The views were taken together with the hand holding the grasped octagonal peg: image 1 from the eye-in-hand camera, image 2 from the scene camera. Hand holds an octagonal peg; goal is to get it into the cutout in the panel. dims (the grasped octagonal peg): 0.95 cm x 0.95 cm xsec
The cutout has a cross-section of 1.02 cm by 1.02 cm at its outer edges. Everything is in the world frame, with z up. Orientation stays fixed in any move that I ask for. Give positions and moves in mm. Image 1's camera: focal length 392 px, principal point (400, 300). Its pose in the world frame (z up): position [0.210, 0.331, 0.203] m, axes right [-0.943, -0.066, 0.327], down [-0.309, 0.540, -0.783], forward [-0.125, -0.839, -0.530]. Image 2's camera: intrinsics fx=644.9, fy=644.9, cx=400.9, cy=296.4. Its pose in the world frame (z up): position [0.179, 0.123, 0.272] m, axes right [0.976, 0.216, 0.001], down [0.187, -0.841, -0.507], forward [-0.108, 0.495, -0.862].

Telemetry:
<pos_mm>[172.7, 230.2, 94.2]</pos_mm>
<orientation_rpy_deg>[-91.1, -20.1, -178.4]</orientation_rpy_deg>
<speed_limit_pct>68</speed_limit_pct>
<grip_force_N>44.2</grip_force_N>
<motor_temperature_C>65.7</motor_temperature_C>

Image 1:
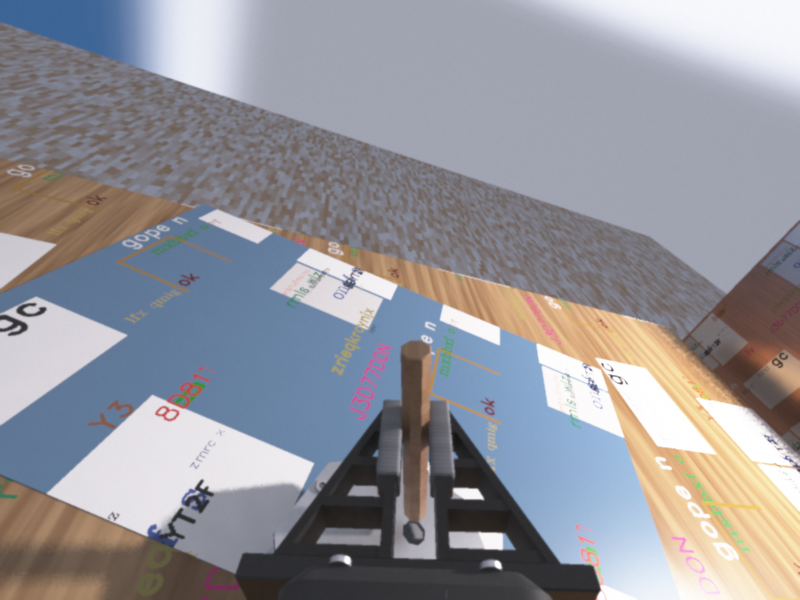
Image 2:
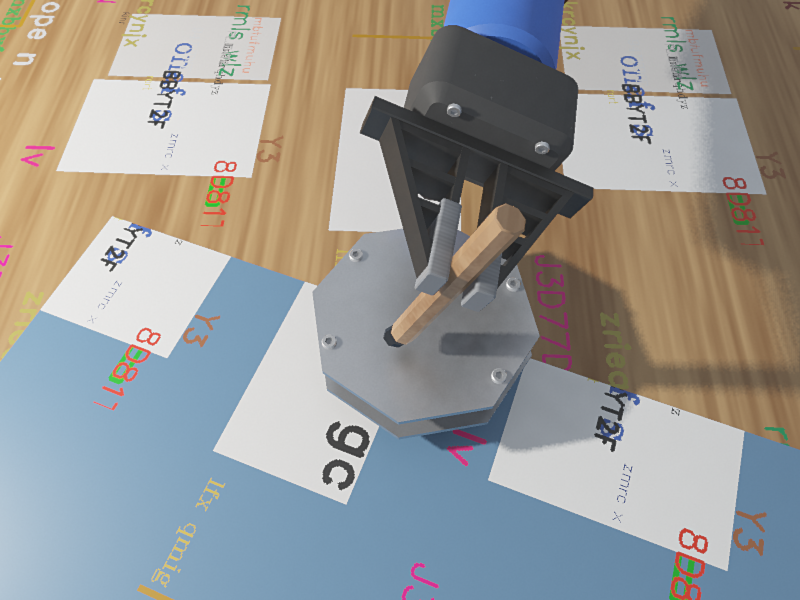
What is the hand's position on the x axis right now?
172.7 mm
